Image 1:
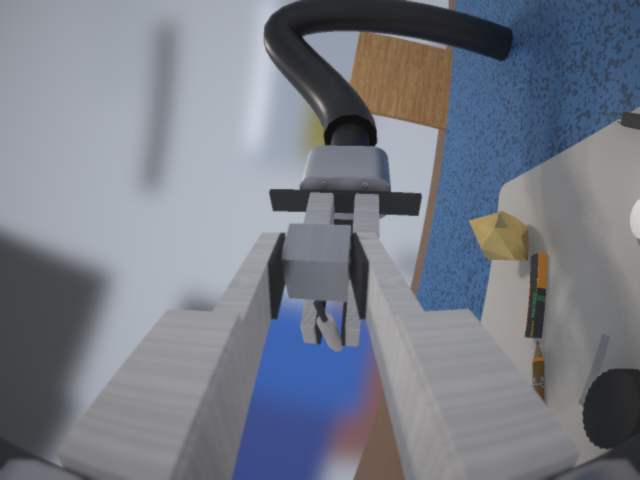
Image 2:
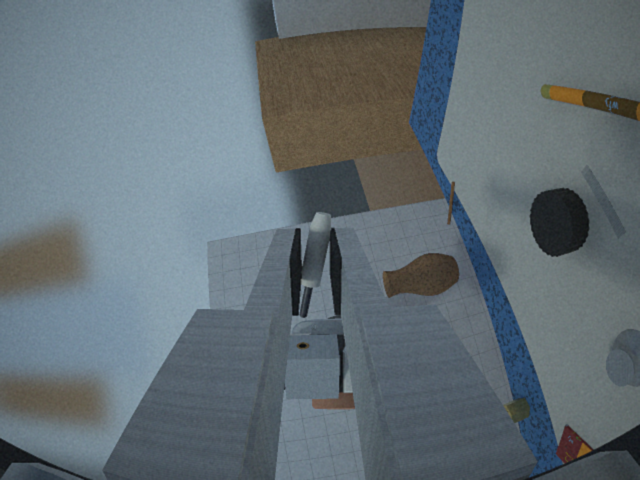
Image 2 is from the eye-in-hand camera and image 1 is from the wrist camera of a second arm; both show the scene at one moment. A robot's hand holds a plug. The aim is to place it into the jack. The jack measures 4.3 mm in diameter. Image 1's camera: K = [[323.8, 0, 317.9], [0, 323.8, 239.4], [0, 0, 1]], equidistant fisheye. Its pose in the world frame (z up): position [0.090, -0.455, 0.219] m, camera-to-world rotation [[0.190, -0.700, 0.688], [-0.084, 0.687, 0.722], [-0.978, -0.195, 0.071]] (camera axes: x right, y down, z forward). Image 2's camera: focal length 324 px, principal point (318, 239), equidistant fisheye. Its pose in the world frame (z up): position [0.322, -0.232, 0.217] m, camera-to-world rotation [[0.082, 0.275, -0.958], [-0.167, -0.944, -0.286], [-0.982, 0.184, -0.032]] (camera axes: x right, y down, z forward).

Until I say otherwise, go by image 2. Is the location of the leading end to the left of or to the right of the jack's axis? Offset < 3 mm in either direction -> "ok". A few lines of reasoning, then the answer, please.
Leading end at (303, 316), jack at (302, 345)
Gap along the axis ≈ 18.1 mm
Pushed straight in, it lands at (304, 346)
Its miss has a component of 1.3 px to the right
Scale that way ≈ 1.94 px/mm
Offset = 1.3 / 1.94 = 0.7 mm
Answer: ok

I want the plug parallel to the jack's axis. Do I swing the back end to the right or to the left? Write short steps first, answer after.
Leading end at (303, 316)
50 mm back along its center line: (323, 216)
If it were straight, that would be at (299, 215)
The difference has a component of 23.5 px to the right
At about 2.28 px/mm, that's 23.5 / 2.28 = 10.3 mm
Its back end leans asin(10.3 / 50) = 12° that way, so its leading end points to the left
Answer: Left

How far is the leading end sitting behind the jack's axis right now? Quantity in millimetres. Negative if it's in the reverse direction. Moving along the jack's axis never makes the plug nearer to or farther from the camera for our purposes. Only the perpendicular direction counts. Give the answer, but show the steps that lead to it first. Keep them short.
Image 2: leading end at (303, 316), jack at (302, 345)
Image 1: leading end at (316, 301), jack at (312, 282)
Let g be the gap along the axis, d the offset away from image 2's camera, and s the offset to the right in image 2
s ≈ 0.7 mm
In image 2 it looks 14.4 mm out along the axis: 0.82 g + 0.57 d = 14.4
In image 1 it looks 10.7 mm out along the axis: 0.62 g + 0.75 d + 0.23 s = 10.7
Solving: g = 18.3 mm, d = -1.1 mm
Answer: -1.1
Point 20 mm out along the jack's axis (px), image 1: (315, 305)
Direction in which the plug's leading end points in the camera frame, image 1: [-0.27, -0.72, -0.64]
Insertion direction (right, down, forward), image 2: [0.01, 0.96, 0.28]
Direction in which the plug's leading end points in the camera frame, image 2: [-0.19, 0.95, 0.24]
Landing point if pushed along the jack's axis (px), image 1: (313, 281)

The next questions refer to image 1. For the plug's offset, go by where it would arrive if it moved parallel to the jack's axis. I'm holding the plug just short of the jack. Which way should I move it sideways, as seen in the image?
Left.
